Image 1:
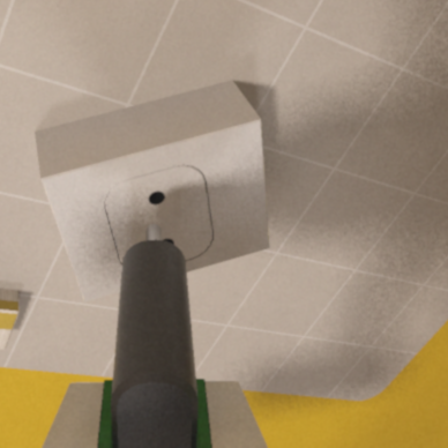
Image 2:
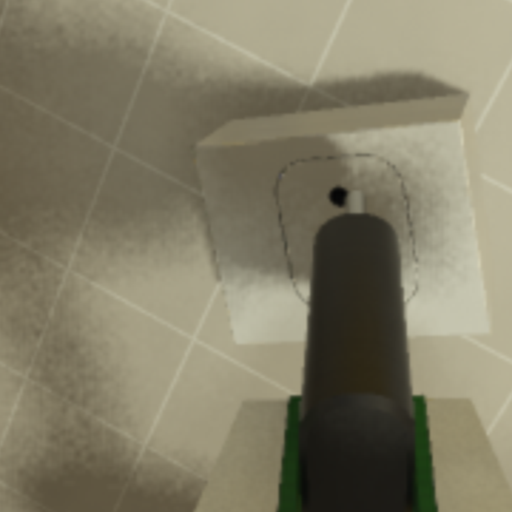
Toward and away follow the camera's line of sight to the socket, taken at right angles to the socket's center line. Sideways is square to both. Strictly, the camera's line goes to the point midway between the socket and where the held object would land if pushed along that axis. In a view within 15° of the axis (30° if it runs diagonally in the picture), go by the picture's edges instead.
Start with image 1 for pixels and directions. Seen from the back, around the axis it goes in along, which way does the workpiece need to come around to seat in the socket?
Counterclockwise
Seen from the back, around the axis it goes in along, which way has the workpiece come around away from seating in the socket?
Clockwise
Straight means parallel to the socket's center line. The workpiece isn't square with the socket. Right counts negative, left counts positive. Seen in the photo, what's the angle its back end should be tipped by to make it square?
-10°
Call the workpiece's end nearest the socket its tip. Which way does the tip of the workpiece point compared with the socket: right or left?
Right
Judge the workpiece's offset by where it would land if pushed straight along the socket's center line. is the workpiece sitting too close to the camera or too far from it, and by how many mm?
too far from the camera, 3 mm
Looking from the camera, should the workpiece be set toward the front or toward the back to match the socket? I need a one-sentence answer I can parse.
It should be set toward the front.
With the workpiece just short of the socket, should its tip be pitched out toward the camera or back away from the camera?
Out toward the camera
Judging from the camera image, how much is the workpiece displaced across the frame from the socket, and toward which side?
6 mm toward the left
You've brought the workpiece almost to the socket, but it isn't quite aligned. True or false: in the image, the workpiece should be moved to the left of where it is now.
False
